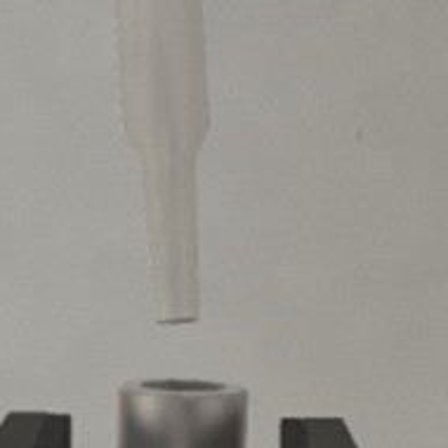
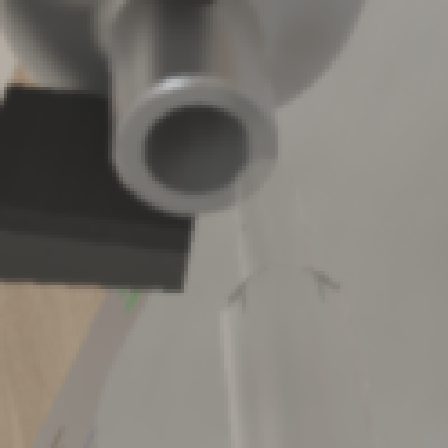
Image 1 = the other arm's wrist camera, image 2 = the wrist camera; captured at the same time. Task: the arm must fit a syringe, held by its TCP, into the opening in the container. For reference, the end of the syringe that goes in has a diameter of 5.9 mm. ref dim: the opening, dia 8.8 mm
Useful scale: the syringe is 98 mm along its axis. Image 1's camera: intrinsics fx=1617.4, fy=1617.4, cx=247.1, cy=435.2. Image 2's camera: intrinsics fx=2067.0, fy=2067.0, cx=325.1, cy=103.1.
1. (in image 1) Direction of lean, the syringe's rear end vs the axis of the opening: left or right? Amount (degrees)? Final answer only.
Left, 5°
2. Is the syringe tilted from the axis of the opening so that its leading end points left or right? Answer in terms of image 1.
Right
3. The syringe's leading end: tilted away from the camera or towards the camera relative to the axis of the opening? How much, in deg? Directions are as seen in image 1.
Away, 1°
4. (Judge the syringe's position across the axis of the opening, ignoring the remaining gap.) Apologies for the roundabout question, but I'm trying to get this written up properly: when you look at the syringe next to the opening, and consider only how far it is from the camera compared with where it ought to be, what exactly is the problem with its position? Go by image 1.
It's too far from the camera
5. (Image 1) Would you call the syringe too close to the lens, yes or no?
No
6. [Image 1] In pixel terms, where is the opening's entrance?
(183, 385)
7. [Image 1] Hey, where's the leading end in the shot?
(177, 321)
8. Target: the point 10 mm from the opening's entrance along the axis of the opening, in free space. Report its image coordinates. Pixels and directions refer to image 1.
(187, 287)
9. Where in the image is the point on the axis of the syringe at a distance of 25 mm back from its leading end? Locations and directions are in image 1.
(162, 76)
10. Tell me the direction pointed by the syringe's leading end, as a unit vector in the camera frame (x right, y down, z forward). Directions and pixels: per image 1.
[0.05, 0.98, 0.18]
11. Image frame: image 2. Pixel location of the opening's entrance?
(196, 150)
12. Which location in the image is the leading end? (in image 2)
(265, 185)
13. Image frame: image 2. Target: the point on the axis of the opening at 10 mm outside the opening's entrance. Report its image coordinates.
(203, 221)
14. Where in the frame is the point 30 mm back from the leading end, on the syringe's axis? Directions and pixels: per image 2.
(299, 406)
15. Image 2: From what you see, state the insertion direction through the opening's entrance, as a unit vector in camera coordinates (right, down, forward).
[-0.10, -0.53, 0.84]
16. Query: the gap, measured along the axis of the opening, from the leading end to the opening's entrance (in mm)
6.1 mm
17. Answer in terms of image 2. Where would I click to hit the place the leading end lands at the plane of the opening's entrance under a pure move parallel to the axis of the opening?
(259, 143)
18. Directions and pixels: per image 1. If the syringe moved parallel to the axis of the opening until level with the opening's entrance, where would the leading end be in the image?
(175, 379)
